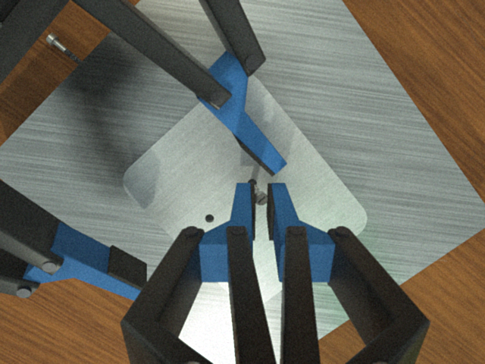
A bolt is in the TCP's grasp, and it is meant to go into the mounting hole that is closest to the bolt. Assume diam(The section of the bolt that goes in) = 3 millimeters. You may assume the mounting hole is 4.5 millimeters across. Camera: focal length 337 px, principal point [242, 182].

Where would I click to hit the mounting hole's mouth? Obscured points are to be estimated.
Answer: [252, 183]

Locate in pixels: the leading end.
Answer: [252, 185]

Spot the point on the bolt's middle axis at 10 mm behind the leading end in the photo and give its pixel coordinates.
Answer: [256, 192]

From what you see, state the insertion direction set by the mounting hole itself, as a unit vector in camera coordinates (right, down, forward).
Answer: [0.00, -0.29, 0.96]

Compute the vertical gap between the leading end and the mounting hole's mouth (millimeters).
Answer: 0.4 mm

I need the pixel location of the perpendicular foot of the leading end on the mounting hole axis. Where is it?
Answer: [252, 183]

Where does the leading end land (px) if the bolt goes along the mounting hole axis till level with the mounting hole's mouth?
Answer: [252, 185]

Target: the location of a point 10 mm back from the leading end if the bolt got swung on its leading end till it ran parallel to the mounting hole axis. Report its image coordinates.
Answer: [253, 192]

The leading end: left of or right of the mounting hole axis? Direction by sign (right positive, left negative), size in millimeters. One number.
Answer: 0.1

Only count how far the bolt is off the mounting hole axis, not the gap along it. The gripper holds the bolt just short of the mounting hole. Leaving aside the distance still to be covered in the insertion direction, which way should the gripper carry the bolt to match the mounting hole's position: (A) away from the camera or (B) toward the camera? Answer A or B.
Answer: B
